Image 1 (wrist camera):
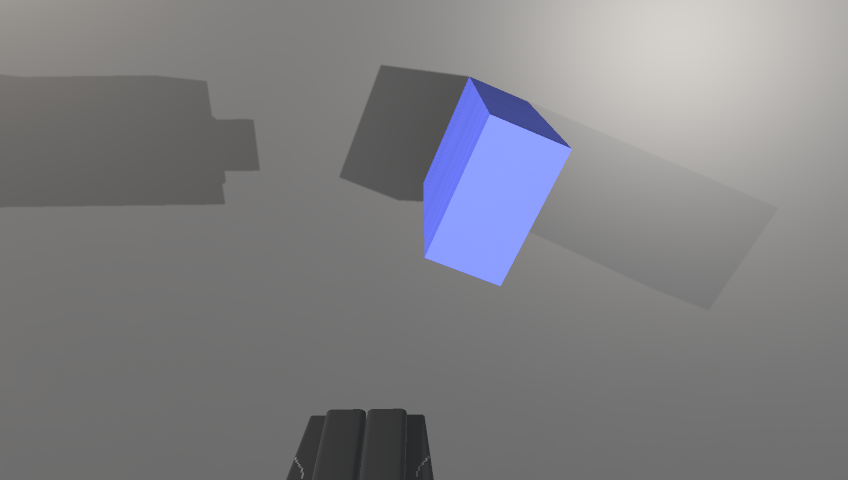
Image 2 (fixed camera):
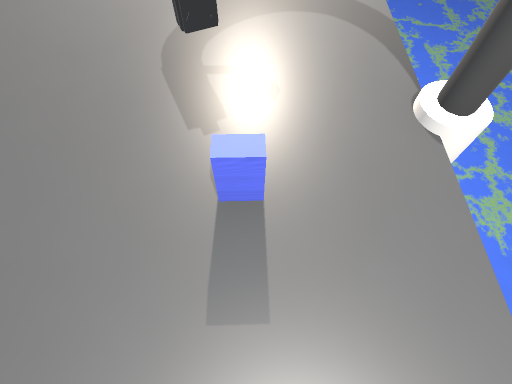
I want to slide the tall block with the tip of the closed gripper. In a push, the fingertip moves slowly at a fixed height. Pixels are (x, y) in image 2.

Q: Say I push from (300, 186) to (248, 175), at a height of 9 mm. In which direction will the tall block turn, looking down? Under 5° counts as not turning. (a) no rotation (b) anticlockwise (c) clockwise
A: b
